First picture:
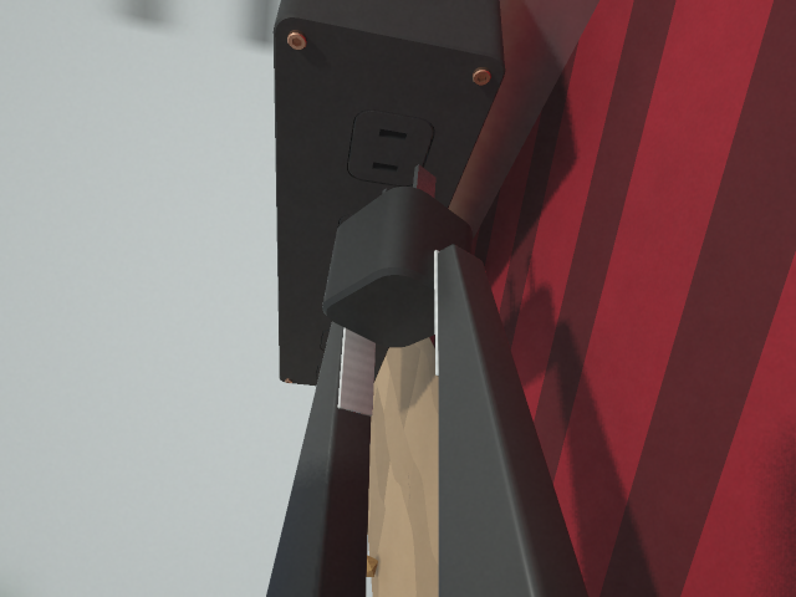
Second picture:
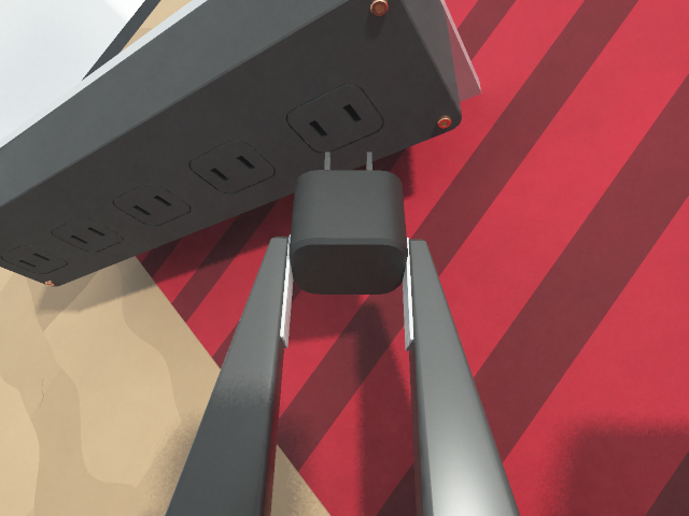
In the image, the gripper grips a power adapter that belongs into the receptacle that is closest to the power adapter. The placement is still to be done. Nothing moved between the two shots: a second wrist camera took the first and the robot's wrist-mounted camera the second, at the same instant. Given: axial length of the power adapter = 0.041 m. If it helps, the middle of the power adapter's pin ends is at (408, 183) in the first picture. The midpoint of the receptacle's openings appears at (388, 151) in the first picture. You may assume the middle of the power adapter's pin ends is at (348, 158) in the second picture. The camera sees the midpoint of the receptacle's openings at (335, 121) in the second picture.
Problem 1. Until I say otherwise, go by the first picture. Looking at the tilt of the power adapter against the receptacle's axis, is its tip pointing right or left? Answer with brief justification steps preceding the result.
Tip at (408, 183)
30 mm back along its center line: (399, 274)
If it were straight, that would be at (404, 278)
The difference has a component of 5.5 px left
At about 4.17 px/mm, that's 5.5 / 4.17 = 1.3 mm
Its back end leans asin(1.3 / 30) = 2° that way, so its tip points right
Answer: right

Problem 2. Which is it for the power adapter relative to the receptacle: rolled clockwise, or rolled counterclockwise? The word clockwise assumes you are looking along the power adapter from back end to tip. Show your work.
Across its tip, its midline runs from (400, 176) to (417, 189)
Matched to the receptacle, that would run from (397, 180) to (420, 185)
So it's rolled about 32° clockwise
Answer: clockwise

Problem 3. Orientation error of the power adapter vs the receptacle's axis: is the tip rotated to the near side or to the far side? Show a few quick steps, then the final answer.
Tip at (408, 183)
30 mm back along its center line: (399, 274)
If it were straight, that would be at (404, 278)
The difference has a component of 3.3 px to the near side
At about 2.22 px/mm, that's 3.3 / 2.22 = 1.5 mm
Its back end leans asin(1.5 / 30) = 3° that way, so its tip points to the far side
Answer: far side

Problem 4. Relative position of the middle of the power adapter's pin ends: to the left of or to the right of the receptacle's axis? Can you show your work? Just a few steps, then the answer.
Tip at (408, 183), receptacle at (388, 151)
Gap along the axis ≈ 11.7 mm
Pushed straight in, it lands at (410, 151)
Its miss has a component of 21.3 px right
Scale that way ≈ 3.57 px/mm
Offset = 21.3 / 3.57 = 6.0 mm
Answer: right
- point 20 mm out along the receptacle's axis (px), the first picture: (384, 207)
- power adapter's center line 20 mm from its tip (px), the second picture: (348, 208)
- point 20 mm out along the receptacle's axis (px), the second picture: (333, 170)
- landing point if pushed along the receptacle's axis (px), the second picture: (348, 131)

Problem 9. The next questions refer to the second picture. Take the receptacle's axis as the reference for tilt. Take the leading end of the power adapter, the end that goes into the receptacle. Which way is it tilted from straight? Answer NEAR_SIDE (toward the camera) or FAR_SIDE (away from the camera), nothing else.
FAR_SIDE

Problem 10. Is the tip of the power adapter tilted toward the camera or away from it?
away
